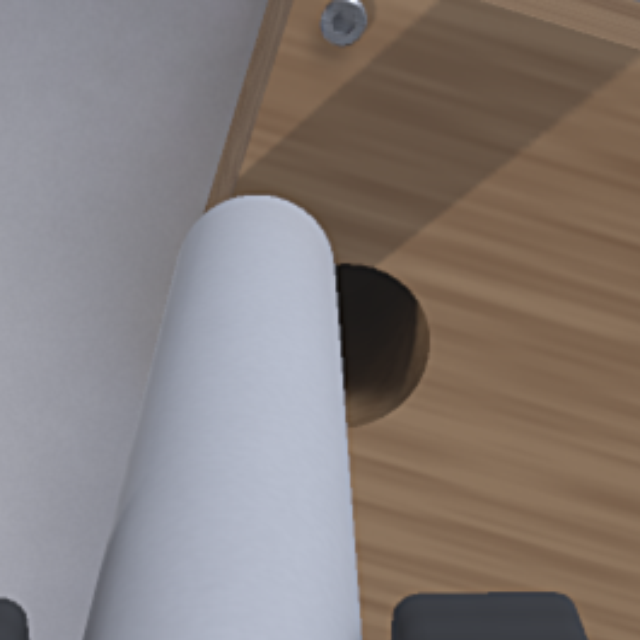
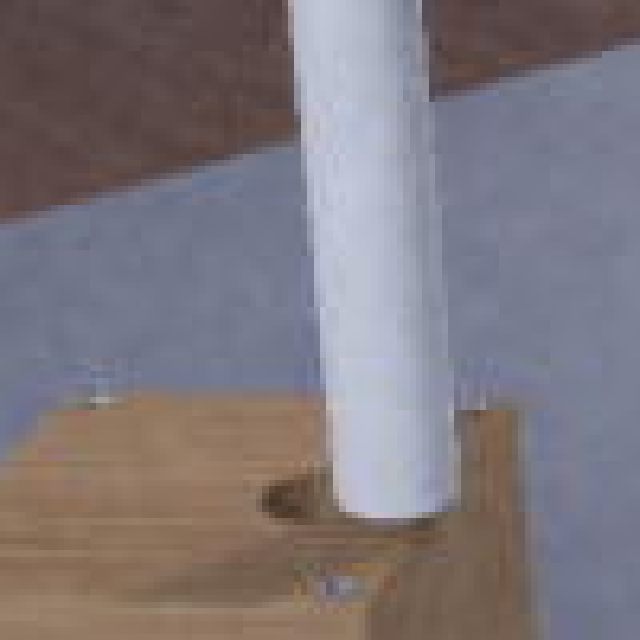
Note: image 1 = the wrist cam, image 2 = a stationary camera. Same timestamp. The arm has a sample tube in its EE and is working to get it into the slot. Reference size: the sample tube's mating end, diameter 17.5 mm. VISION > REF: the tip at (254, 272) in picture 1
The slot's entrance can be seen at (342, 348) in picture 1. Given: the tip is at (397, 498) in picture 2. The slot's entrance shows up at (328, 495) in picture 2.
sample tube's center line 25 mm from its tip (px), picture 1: (248, 348)
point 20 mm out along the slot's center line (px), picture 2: (313, 364)
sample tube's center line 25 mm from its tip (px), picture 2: (383, 332)
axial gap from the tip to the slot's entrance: 2.6 mm
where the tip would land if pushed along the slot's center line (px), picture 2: (399, 515)
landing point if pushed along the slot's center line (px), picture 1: (255, 265)
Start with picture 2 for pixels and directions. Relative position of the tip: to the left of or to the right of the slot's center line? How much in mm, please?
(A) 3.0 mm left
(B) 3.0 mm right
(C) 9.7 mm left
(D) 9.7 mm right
D
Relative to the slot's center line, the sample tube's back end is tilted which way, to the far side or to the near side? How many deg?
1 deg to the near side
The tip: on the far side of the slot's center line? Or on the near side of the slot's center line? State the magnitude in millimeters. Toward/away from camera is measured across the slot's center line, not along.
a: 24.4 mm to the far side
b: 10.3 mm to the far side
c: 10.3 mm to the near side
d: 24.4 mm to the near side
c
